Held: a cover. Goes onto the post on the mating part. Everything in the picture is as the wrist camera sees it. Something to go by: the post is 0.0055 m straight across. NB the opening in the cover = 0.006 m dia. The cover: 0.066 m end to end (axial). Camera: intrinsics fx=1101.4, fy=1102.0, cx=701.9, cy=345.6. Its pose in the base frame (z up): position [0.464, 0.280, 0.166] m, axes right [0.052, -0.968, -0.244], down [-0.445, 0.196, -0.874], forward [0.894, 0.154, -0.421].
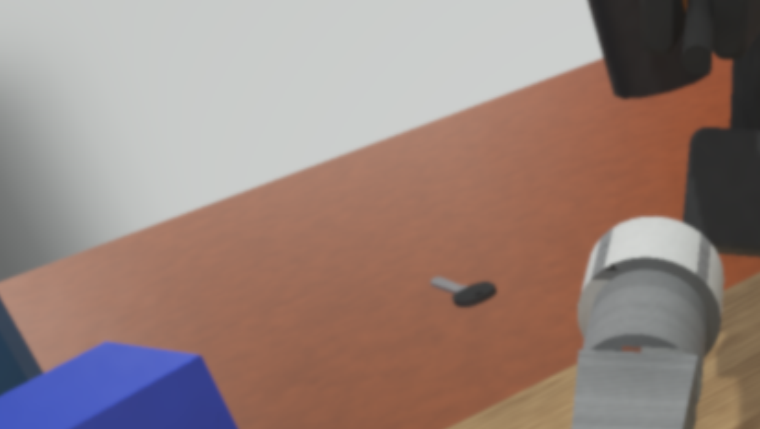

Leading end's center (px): (656, 275)
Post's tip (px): (697, 60)
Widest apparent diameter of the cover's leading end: 136 px
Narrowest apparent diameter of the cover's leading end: 114 px
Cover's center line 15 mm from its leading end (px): (645, 344)
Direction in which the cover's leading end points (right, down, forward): [0.05, -0.58, 0.81]
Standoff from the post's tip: 74.9 mm
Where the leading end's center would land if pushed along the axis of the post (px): (678, 55)
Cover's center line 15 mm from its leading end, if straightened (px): (648, 345)
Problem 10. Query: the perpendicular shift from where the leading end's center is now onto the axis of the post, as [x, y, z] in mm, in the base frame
[0.2, -3.0, -1.6]
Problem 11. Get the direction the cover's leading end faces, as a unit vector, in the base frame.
[0.99, -0.04, 0.15]
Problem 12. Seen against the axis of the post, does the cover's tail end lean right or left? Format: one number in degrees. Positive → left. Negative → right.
2
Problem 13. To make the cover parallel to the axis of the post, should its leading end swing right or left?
Left
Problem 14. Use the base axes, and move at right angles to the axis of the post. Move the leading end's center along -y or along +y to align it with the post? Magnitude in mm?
3.0 mm -y
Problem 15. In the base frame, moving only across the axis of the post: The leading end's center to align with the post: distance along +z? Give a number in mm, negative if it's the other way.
-1.6
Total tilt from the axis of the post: 2°
